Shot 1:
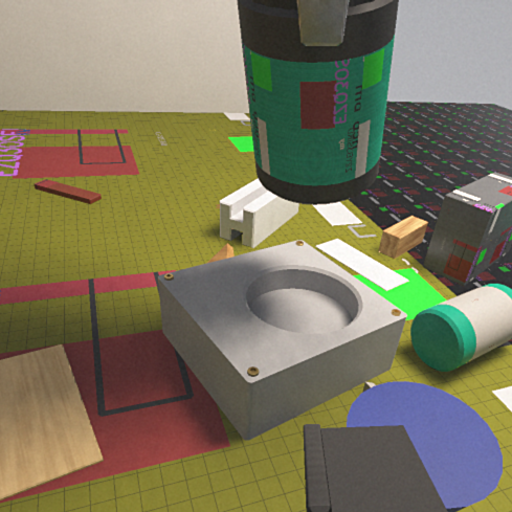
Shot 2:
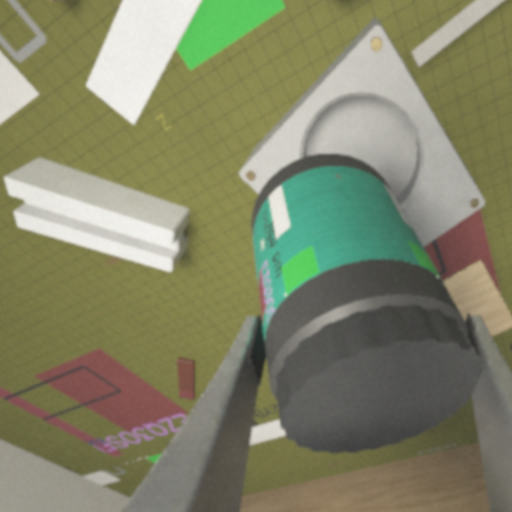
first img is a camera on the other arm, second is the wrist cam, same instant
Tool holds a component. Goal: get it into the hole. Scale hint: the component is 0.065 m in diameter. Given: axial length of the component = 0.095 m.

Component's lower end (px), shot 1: (316, 170)
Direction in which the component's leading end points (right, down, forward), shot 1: [0.04, 0.64, 0.77]
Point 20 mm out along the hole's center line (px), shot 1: (306, 267)
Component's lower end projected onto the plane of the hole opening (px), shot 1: (302, 281)
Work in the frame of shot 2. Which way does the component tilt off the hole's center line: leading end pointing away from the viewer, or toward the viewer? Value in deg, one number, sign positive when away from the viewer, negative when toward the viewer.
-6
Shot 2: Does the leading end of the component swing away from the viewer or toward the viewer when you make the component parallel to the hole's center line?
Away
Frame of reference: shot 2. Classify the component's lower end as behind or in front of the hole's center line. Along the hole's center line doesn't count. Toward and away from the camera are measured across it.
Behind
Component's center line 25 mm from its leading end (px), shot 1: (317, 125)
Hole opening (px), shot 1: (303, 295)
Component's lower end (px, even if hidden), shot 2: (326, 225)
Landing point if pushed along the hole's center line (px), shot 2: (334, 168)
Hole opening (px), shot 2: (361, 166)
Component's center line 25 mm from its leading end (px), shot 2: (337, 260)
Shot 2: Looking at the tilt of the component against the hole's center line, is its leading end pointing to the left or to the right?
Left
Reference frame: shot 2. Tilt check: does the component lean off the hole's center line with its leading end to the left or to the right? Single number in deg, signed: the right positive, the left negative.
-15
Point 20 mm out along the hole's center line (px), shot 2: (361, 179)
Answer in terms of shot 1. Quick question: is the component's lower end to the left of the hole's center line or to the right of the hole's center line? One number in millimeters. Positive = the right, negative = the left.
-1.7
